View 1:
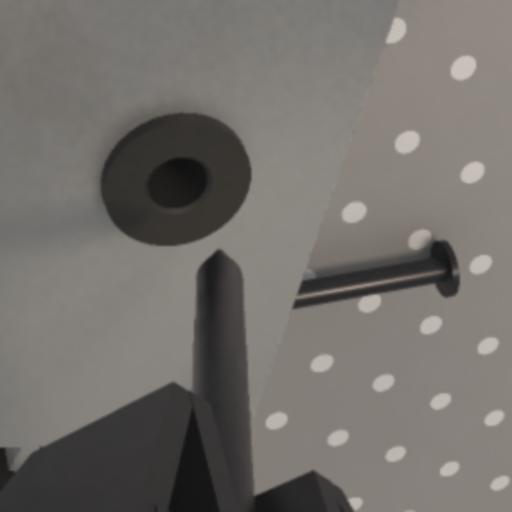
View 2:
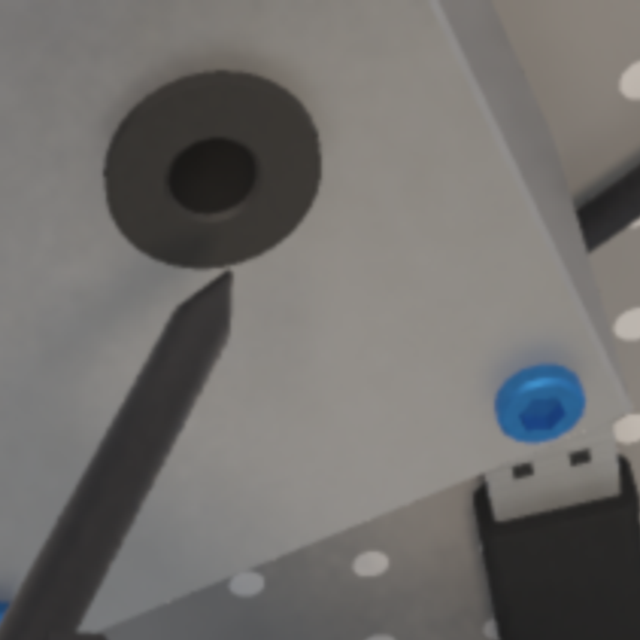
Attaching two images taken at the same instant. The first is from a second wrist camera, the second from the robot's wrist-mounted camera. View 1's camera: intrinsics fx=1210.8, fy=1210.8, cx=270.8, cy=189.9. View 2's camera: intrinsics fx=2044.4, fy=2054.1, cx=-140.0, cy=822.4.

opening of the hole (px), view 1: (178, 185)
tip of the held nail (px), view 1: (219, 251)
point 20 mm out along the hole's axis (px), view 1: (234, 323)
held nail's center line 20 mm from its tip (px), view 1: (220, 356)
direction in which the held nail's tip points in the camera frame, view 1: [-0.04, -0.33, 0.94]
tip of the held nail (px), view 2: (228, 273)
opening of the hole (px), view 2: (212, 180)
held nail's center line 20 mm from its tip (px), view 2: (123, 470)
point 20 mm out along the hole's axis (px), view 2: (235, 377)
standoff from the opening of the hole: 11.6 mm
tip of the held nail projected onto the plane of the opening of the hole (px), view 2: (215, 164)
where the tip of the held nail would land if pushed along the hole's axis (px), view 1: (188, 177)
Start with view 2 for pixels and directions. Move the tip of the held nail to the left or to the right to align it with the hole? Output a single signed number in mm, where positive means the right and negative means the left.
-0.3
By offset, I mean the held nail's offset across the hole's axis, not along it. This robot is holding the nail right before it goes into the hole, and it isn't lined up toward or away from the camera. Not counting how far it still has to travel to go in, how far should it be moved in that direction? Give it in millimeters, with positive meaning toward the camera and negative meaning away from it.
-1.2 mm
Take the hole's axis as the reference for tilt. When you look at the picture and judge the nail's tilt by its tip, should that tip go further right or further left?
The tip should go further left.
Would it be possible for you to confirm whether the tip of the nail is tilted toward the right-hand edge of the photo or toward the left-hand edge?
It is tilted toward the right-hand edge.
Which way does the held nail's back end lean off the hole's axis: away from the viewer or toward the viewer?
toward
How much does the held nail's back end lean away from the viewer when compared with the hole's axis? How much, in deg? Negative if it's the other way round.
-6
